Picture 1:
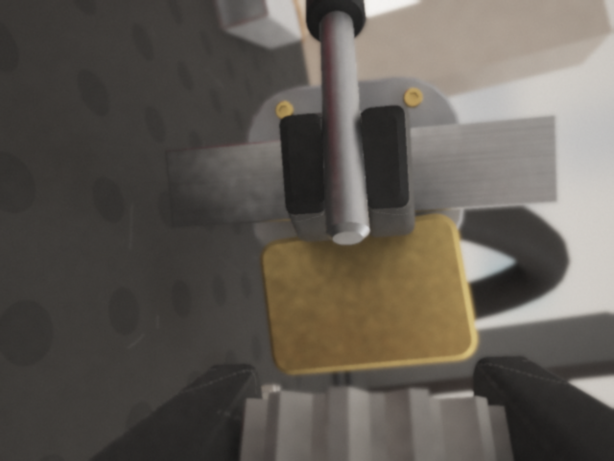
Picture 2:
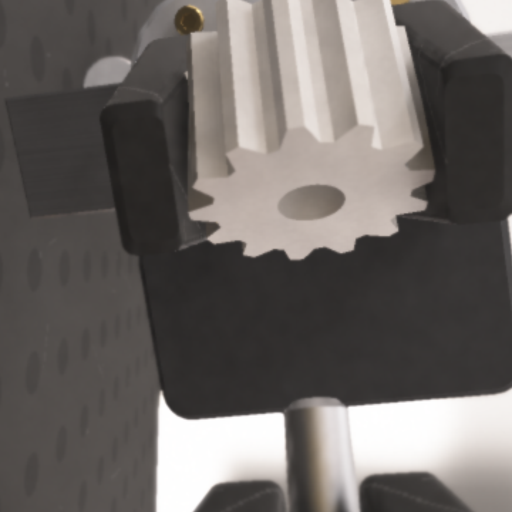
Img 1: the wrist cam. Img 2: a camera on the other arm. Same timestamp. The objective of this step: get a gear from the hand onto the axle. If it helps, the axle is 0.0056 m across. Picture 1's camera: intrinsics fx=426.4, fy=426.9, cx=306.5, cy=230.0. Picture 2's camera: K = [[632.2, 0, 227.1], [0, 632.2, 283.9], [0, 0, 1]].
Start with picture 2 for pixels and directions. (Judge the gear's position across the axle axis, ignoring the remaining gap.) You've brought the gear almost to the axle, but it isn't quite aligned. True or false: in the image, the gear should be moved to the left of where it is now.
True
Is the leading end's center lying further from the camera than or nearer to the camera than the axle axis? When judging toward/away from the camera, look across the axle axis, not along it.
Further
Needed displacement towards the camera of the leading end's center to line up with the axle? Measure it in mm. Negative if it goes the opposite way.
3
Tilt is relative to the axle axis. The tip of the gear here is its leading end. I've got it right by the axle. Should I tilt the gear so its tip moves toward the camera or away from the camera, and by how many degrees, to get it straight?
Tip away from the camera, 4°
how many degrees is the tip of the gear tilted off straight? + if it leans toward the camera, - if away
+4°
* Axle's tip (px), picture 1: (347, 238)
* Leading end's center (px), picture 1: (369, 410)
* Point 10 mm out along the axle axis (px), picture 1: (352, 317)
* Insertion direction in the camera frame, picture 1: [-0.01, -0.90, 0.44]
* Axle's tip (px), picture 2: (314, 401)
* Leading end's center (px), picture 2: (311, 203)
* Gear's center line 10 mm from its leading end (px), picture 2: (300, 122)
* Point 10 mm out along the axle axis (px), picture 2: (305, 289)
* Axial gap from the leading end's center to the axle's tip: 20 mm
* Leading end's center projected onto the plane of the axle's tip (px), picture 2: (329, 406)
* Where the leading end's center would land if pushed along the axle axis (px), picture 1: (356, 226)
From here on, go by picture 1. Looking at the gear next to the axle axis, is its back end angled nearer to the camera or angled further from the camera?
Nearer
